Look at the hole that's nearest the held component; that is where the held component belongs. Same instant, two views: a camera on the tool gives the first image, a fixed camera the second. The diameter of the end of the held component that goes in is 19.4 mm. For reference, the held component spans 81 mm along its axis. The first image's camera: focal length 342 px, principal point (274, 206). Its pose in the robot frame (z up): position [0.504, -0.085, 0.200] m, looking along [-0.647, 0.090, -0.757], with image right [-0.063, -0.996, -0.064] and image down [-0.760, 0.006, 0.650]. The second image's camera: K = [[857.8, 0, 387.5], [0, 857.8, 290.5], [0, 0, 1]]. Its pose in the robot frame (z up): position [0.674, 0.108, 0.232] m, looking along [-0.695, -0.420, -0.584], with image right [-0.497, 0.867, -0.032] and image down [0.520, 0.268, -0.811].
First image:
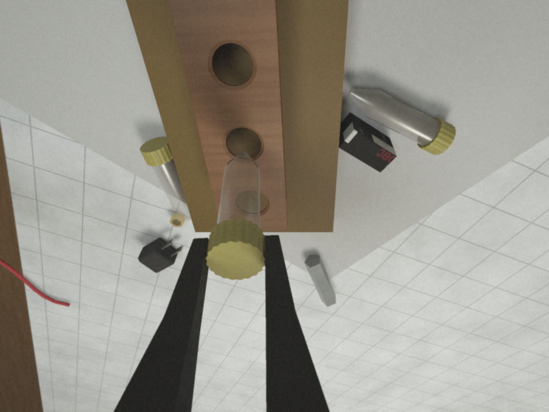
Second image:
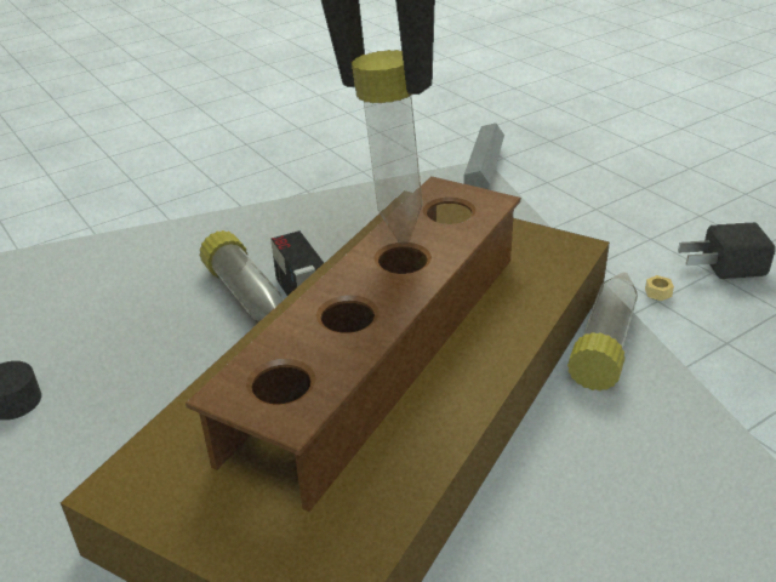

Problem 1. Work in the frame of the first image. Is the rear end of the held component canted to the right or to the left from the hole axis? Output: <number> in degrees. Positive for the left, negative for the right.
-5.3
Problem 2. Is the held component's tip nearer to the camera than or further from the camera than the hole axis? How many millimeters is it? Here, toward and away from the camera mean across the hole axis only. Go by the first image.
2.3 mm further
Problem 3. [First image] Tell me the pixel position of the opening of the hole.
(243, 144)
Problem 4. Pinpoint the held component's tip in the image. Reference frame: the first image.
(243, 154)
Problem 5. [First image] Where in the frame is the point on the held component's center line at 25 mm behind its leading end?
(241, 180)
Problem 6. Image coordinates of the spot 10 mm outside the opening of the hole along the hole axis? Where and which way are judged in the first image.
(240, 153)
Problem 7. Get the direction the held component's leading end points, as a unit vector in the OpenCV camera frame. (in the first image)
[-0.03, -0.65, 0.76]
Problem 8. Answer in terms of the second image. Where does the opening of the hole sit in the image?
(402, 257)
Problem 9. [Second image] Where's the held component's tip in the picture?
(404, 241)
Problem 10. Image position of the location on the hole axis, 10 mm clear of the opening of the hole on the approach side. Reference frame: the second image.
(402, 238)
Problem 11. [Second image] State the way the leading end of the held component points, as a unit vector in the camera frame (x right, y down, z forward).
[0.11, 0.84, 0.54]
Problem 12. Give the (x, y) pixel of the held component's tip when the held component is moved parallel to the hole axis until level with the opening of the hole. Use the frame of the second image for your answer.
(404, 254)
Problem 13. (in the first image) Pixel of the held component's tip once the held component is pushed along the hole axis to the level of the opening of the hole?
(244, 148)
